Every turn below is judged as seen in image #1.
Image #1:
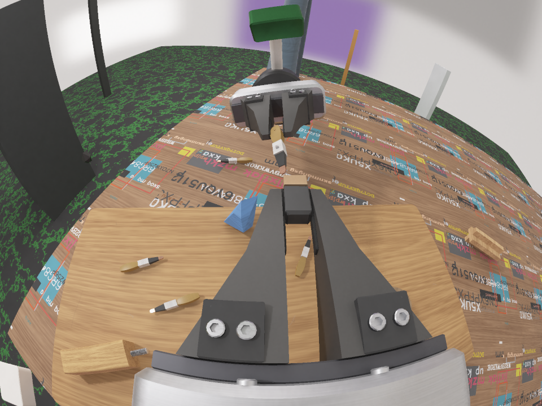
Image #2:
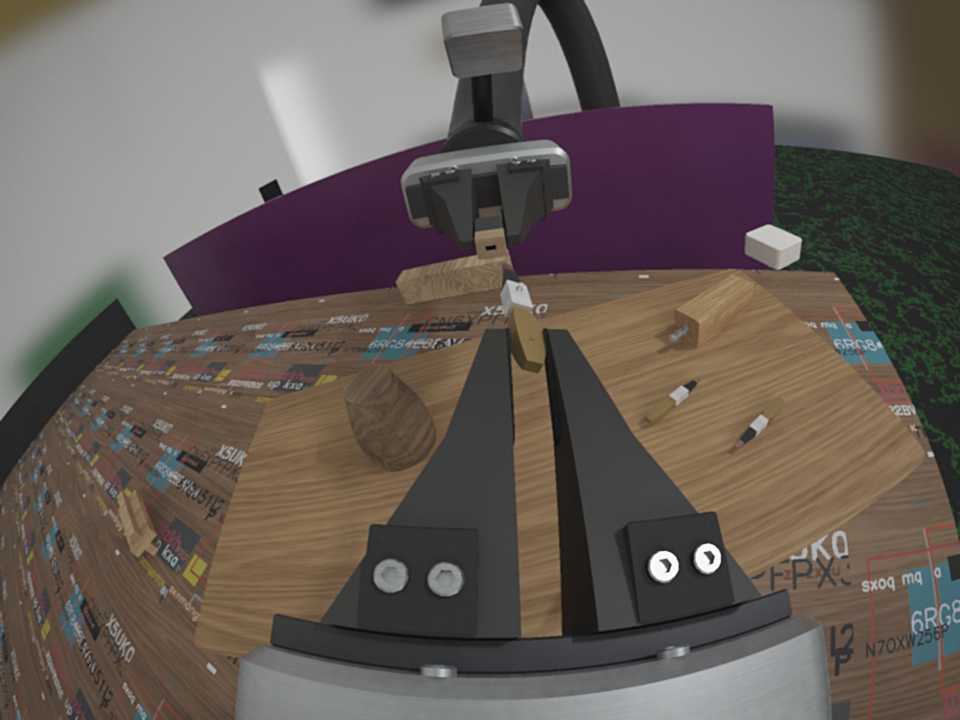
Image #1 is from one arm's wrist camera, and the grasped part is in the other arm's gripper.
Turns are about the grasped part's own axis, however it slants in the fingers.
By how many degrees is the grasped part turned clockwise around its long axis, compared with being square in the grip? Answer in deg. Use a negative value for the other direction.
-20.1

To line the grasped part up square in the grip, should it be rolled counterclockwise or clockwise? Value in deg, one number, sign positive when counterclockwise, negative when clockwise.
-20.1
